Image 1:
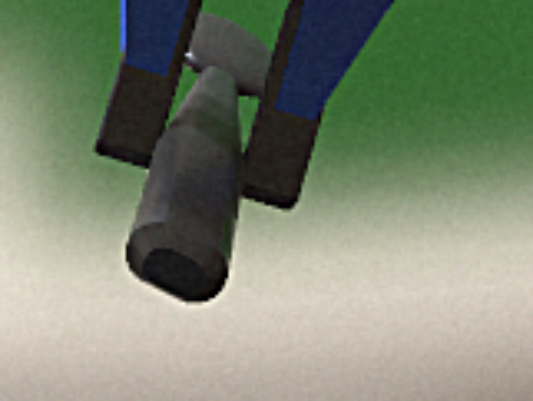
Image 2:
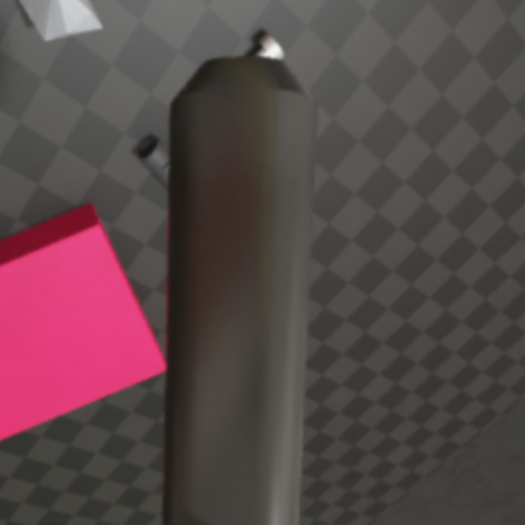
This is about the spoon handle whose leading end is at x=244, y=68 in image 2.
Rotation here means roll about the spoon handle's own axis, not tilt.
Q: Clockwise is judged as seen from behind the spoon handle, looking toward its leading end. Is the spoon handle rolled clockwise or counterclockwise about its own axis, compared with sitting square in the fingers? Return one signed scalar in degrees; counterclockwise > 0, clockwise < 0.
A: 11

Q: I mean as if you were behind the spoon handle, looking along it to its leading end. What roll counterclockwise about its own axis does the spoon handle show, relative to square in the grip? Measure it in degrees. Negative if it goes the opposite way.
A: 11
